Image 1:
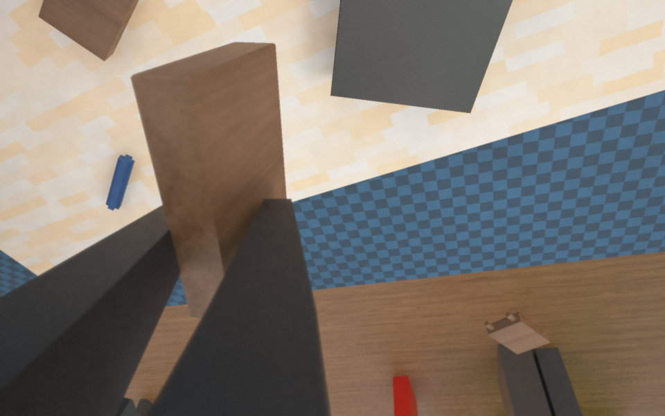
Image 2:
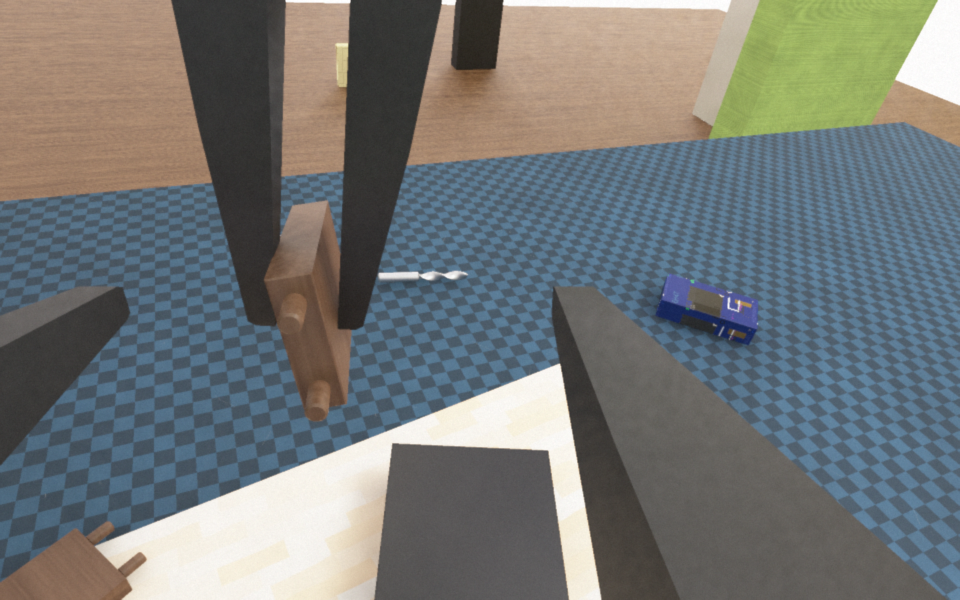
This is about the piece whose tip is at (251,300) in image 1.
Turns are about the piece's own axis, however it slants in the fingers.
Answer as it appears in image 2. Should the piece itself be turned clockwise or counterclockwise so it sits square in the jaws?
clockwise
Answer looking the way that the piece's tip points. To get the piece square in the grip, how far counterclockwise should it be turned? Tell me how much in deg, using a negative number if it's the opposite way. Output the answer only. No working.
14.2
